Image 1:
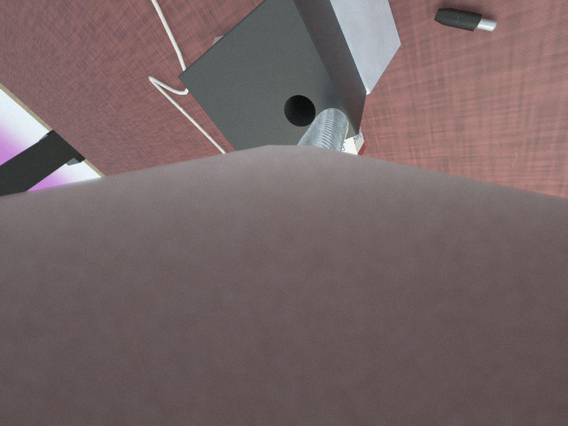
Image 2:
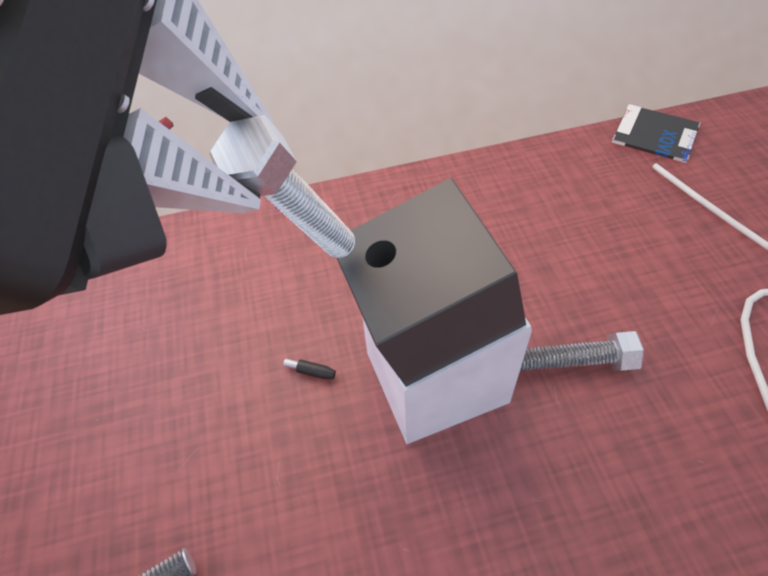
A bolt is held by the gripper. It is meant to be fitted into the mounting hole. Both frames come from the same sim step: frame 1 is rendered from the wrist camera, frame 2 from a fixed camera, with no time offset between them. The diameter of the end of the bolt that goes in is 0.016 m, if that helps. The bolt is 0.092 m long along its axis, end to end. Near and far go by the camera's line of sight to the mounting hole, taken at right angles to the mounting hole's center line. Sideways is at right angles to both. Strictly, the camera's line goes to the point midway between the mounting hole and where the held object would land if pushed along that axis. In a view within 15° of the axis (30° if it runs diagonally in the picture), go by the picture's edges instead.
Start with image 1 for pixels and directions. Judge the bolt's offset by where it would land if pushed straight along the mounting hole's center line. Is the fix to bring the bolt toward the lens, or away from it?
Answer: Away from the lens, 6.0 mm.
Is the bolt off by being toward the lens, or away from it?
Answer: Toward the lens, 6.0 mm.
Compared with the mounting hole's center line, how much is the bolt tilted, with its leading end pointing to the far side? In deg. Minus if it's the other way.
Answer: +11
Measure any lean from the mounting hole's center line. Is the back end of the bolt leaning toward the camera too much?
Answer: Yes
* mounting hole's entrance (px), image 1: [299, 111]
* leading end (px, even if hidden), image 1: [331, 125]
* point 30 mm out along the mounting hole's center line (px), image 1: [282, 142]
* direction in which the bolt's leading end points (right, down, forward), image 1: [0.28, -0.55, 0.79]
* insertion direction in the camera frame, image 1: [0.28, -0.70, 0.66]
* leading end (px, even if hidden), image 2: [341, 244]
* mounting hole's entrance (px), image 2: [380, 253]
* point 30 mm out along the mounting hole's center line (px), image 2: [361, 218]
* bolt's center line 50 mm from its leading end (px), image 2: [295, 199]
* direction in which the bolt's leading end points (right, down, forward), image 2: [0.31, 0.32, 0.90]
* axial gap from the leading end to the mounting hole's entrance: 9.7 mm
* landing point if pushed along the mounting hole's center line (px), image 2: [347, 254]
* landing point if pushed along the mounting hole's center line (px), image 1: [334, 115]
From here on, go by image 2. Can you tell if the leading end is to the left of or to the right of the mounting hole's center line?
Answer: left
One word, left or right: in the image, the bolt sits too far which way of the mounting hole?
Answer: left
